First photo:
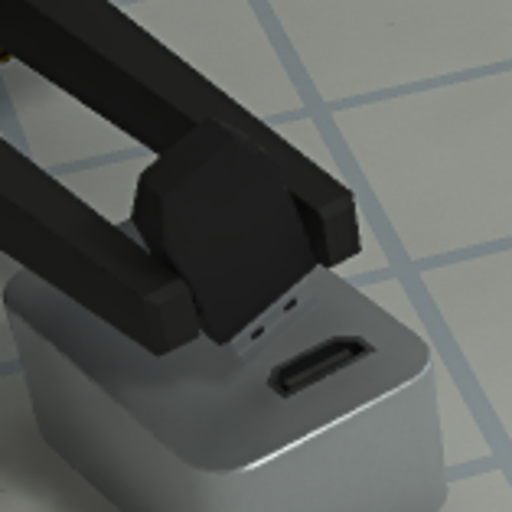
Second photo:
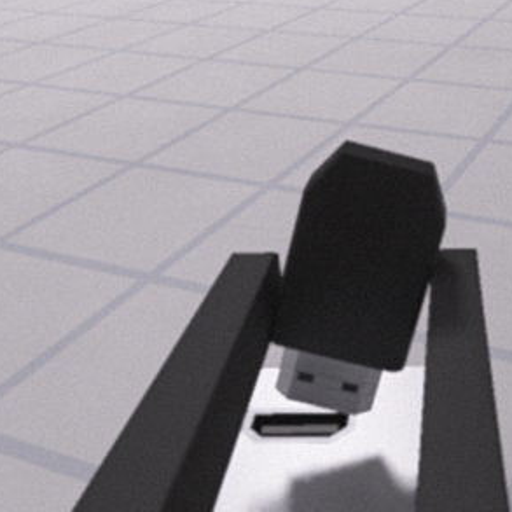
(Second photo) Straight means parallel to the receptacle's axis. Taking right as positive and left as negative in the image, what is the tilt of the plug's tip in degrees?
-19°
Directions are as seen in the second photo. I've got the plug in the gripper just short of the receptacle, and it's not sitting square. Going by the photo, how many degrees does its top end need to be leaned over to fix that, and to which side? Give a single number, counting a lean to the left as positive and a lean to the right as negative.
19°
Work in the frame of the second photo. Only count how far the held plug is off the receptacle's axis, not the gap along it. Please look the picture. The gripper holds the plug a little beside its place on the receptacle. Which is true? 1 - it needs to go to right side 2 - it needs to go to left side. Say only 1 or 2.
2
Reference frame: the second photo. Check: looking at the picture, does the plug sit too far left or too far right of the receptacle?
Too far right
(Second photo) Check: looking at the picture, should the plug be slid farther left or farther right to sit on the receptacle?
Farther left
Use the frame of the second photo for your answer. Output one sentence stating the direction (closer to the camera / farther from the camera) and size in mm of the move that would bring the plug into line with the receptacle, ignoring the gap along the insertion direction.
Move it 4 mm farther from the camera.
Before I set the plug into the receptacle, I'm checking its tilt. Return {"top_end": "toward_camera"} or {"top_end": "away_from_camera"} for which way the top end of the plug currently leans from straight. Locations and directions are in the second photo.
{"top_end": "away_from_camera"}
